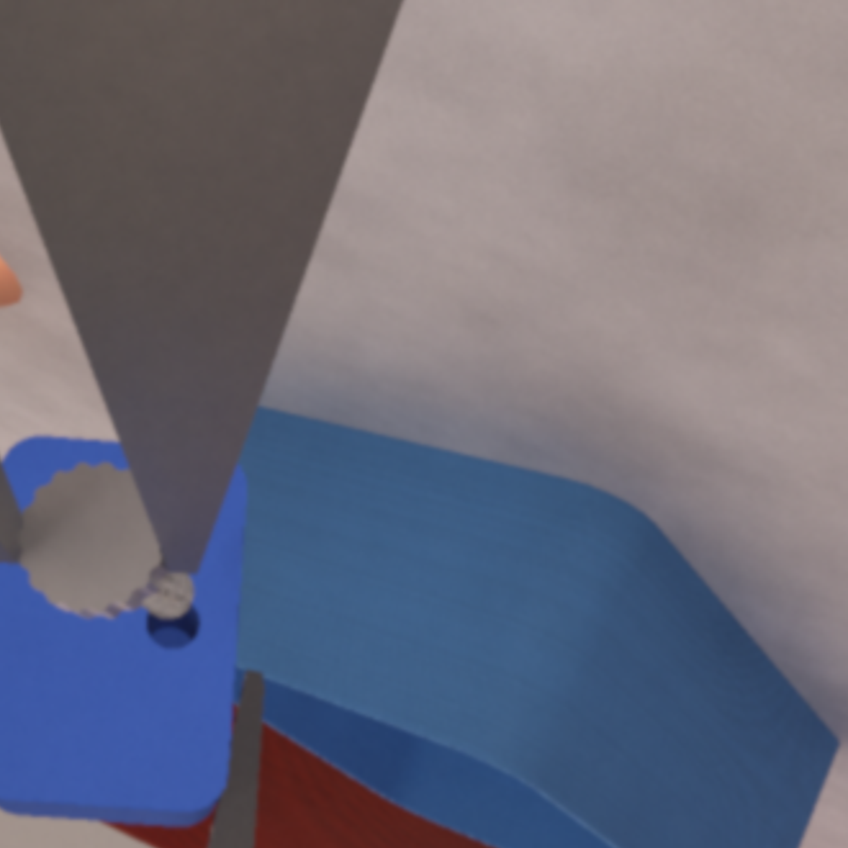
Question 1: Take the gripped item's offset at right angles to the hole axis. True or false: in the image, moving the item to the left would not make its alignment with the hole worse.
False

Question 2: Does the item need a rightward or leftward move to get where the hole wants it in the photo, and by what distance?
Rightward, 0.7 mm

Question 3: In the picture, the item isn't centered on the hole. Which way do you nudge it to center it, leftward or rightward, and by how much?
Rightward, 0.7 mm

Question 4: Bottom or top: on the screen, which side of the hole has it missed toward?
top

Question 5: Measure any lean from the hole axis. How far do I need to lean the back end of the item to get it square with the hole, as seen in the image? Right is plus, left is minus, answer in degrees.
14°

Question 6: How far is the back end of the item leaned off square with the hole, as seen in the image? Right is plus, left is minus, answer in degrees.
-14°

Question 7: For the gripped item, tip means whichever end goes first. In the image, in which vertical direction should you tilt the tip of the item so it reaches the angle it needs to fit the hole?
Down

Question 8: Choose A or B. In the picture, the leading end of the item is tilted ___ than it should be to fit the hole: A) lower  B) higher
B
